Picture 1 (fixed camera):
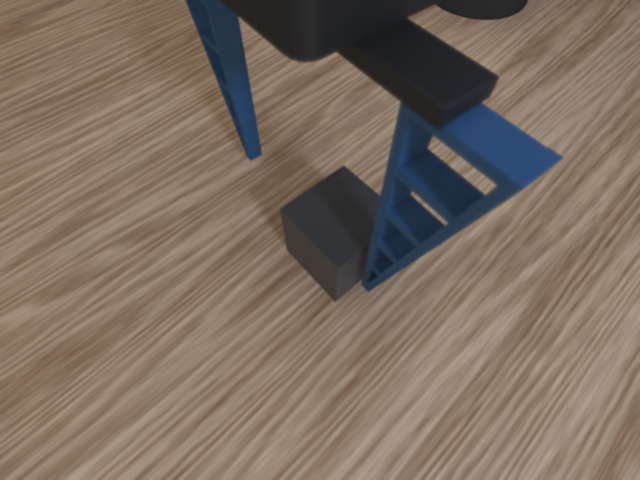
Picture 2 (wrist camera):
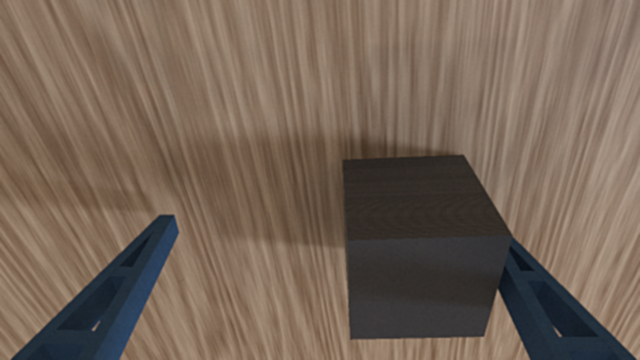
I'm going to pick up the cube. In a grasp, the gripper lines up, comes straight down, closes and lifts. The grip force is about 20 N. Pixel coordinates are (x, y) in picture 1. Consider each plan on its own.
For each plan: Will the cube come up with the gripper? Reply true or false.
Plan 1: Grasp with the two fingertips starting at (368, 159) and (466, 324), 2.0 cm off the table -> false
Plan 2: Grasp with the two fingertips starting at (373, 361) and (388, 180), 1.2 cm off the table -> false
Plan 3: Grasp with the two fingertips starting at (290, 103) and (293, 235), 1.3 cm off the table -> false
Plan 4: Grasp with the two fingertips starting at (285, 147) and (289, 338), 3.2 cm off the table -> false
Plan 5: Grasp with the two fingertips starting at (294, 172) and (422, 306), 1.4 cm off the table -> true
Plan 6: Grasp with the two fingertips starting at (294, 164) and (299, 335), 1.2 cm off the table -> false
